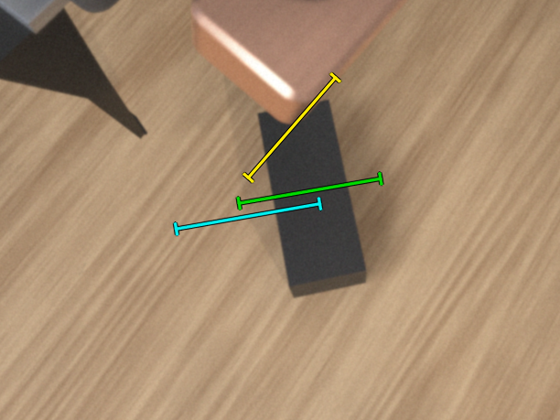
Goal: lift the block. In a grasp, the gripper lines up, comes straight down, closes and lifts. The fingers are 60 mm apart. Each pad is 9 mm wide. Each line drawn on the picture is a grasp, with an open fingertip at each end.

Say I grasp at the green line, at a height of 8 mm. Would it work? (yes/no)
yes
